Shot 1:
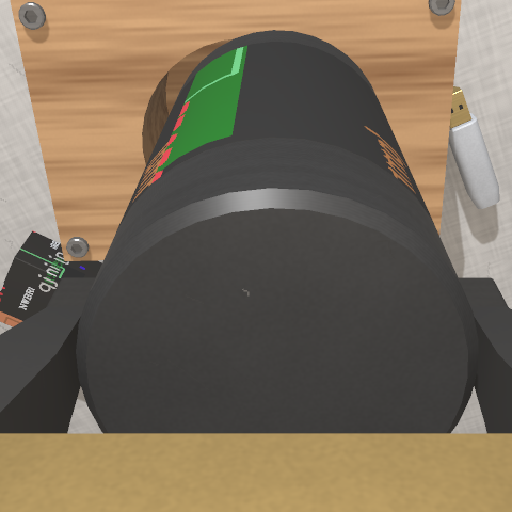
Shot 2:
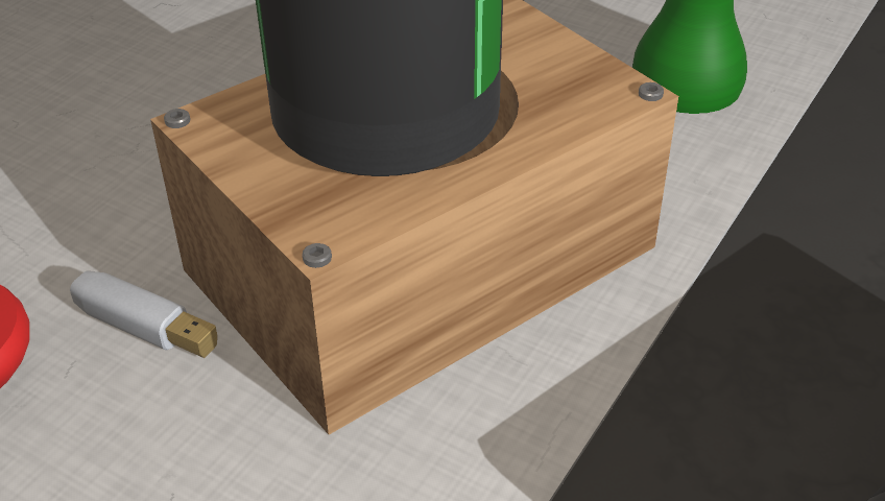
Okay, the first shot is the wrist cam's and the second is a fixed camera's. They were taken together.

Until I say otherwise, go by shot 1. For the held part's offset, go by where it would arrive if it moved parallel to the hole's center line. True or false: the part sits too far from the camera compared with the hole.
False
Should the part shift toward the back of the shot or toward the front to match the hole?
Toward the back
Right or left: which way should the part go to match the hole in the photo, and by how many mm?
Left, 8.7 mm
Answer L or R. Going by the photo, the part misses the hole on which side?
R
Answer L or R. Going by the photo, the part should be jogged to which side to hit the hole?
L
